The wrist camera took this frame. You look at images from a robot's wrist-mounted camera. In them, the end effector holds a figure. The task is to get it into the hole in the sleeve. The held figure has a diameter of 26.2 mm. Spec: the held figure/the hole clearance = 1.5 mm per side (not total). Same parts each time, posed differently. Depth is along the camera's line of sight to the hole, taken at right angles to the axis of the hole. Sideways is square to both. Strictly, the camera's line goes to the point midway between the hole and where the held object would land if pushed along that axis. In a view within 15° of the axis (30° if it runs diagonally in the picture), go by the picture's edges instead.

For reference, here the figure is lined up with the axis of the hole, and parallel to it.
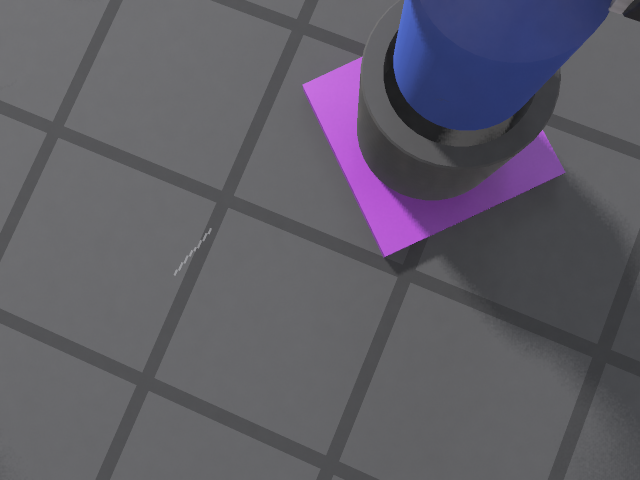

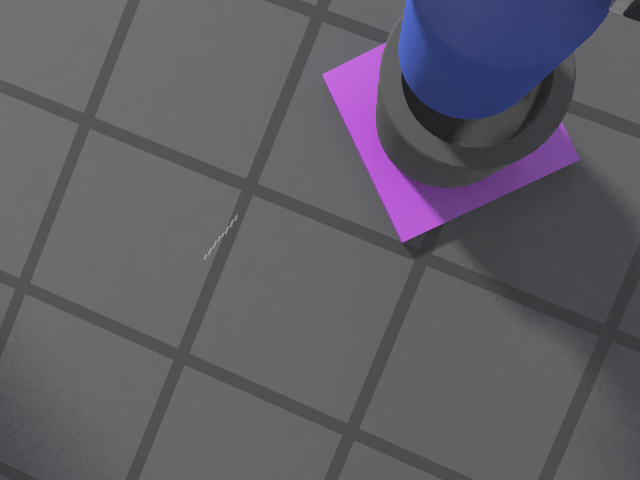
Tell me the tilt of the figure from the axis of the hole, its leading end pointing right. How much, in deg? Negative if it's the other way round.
0
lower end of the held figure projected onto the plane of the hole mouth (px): (462, 62)
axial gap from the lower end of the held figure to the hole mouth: 7.0 mm
